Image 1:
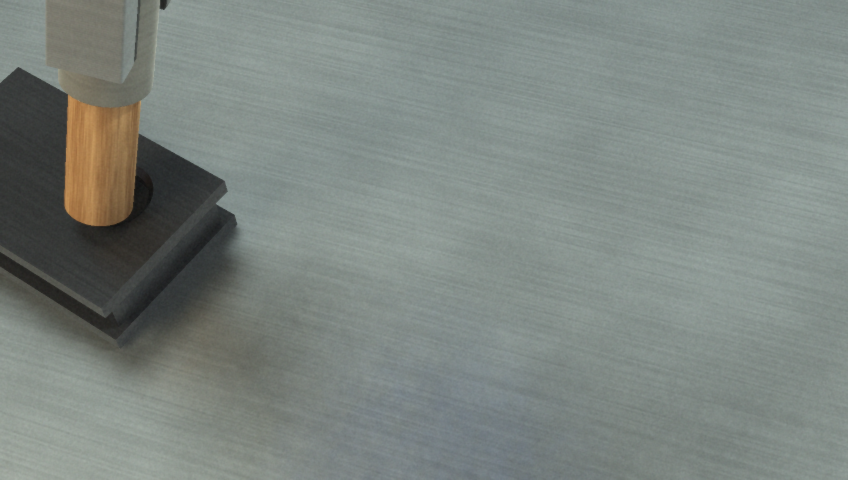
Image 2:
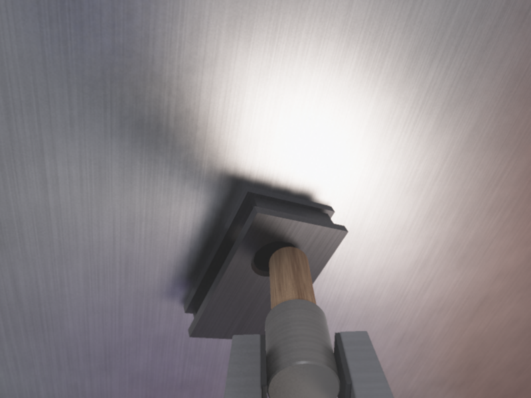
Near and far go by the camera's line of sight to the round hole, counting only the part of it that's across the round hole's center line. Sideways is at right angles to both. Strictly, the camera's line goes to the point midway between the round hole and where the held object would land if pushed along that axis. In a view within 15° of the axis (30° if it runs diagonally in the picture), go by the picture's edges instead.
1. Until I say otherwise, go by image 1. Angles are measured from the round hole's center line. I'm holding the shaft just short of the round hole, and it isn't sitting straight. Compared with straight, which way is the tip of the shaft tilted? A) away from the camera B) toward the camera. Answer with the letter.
B

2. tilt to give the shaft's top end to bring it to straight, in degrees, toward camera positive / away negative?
+6.0°

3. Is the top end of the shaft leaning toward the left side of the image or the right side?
Right side

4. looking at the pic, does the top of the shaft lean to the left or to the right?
right

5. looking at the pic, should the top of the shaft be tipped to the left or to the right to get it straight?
left

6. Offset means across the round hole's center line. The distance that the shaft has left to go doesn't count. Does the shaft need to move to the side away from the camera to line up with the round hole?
Yes

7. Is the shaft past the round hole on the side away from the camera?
No

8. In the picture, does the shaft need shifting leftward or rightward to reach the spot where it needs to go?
It needs shifting rightward.

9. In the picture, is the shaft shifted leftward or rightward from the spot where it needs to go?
It's shifted leftward.

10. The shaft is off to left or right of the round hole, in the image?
Left
